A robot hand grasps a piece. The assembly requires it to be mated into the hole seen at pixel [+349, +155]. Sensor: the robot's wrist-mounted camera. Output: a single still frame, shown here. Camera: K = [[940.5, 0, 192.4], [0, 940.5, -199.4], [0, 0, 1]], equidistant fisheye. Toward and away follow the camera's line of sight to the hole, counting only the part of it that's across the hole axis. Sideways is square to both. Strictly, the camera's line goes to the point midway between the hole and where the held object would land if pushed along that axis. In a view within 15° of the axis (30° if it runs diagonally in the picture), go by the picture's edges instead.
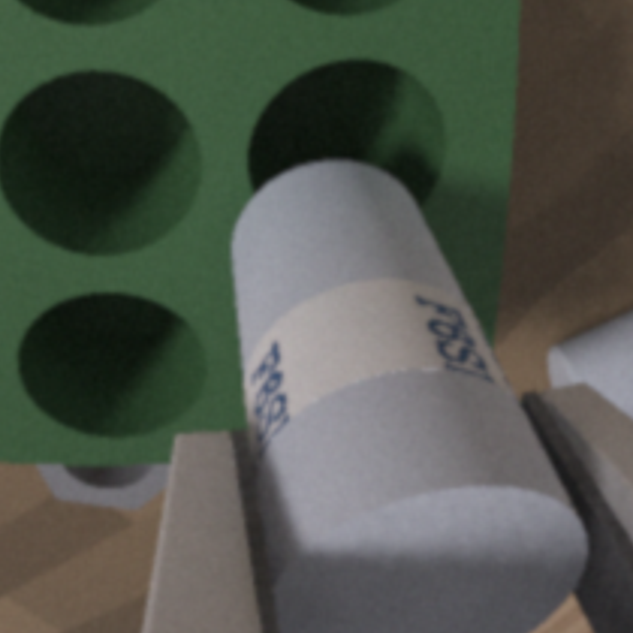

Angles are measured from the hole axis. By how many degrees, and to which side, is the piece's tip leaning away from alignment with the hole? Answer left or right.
2 degrees, right
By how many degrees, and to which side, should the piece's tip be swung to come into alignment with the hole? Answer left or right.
2 degrees, left
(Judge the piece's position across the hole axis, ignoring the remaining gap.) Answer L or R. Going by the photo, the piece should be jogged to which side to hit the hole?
R
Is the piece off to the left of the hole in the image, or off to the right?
It's off to the left.
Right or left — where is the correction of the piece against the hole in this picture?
Right
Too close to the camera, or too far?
Too far.
